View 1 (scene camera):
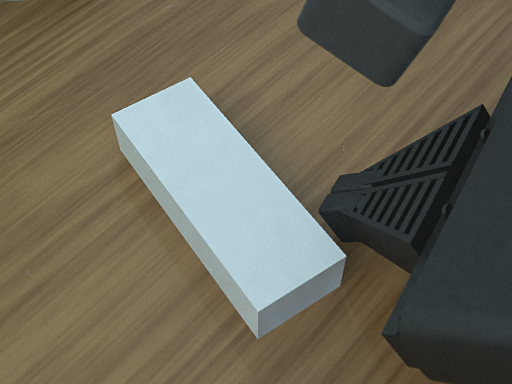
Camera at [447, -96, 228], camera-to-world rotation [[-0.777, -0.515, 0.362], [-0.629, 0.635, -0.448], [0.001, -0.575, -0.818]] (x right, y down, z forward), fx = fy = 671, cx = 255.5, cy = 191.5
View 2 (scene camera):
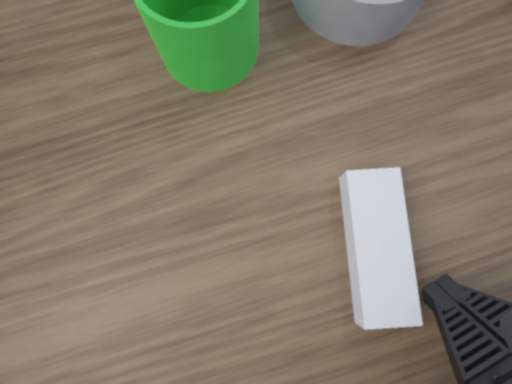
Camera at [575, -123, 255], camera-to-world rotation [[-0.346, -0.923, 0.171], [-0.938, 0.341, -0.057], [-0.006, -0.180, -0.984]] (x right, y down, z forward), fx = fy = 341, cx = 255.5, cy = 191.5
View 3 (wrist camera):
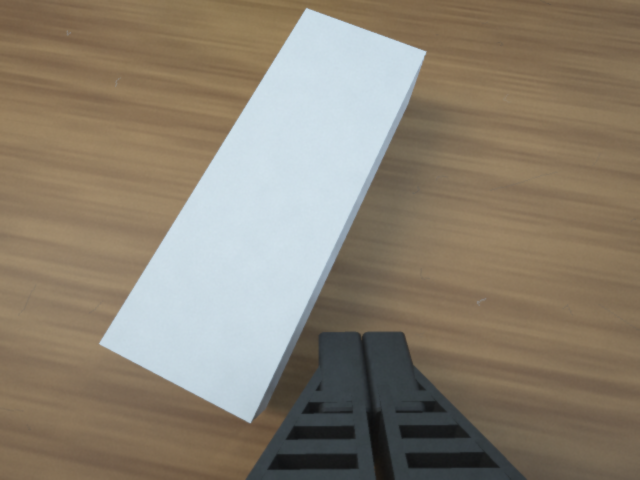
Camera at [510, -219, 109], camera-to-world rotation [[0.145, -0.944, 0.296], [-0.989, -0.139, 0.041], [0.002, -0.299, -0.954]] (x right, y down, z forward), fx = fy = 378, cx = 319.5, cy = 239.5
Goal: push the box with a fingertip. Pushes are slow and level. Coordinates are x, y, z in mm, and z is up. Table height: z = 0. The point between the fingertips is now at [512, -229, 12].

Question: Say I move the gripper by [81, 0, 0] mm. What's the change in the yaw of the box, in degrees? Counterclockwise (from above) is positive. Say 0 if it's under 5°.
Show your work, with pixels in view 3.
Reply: The push goes from [359, 358] to [388, 85].
In view 3, it goes mostly up.
The center of mass is at [287, 197].
The push's line passes right of the center of mass.
Pushing up, right of the center of mass, turns it counterclockwise.
Answer: 11

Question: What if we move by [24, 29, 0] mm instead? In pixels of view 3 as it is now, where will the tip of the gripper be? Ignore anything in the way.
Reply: [262, 247]

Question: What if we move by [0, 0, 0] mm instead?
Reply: [359, 360]
